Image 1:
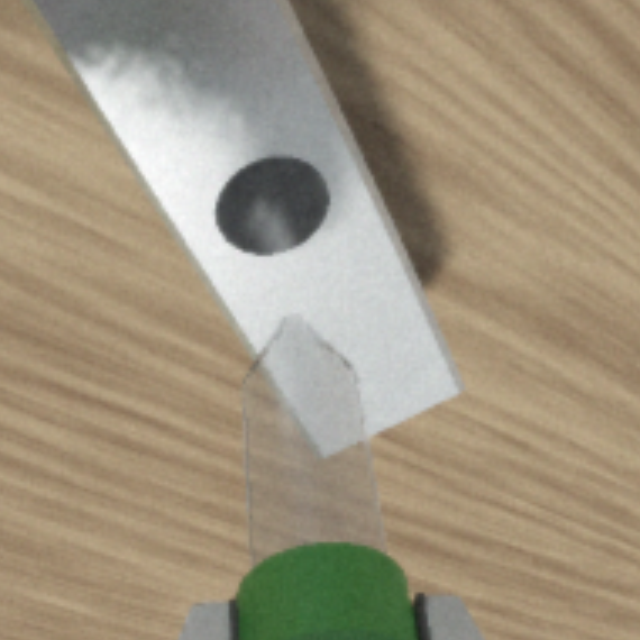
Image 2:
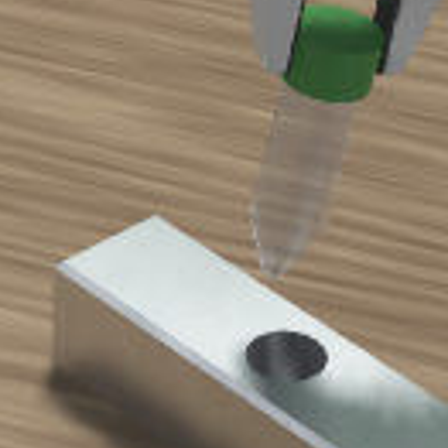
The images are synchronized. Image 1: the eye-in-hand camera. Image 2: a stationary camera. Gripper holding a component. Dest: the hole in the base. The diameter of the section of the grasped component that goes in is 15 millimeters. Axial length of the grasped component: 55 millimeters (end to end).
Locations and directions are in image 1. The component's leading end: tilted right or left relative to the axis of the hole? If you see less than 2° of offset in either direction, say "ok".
right
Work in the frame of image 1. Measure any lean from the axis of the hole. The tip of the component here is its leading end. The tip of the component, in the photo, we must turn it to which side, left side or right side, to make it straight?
left
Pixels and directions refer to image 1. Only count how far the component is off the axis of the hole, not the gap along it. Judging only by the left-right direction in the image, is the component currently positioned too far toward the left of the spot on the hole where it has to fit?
Yes
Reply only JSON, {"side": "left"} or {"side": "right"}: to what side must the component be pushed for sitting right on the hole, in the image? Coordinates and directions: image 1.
{"side": "right"}
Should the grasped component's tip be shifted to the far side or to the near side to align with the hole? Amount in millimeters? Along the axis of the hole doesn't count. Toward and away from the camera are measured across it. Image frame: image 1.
near side, 10.2 mm
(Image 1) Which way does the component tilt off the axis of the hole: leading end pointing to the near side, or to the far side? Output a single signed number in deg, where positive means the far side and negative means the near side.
+3.5
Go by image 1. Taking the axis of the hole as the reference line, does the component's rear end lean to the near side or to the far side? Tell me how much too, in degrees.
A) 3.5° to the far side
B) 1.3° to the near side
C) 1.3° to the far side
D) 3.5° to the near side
D
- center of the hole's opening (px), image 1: (272, 207)
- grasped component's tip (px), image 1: (292, 323)
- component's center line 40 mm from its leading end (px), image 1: (318, 557)
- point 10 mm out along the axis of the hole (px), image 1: (289, 248)
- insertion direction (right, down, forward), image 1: [-0.17, -0.59, 0.79]
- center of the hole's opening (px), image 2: (286, 355)
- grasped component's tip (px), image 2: (272, 273)
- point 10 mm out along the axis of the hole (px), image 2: (290, 315)
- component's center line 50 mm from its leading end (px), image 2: (330, 54)
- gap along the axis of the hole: 12.7 mm
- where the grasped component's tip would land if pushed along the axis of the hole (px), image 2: (267, 324)
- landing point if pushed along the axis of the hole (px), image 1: (272, 269)
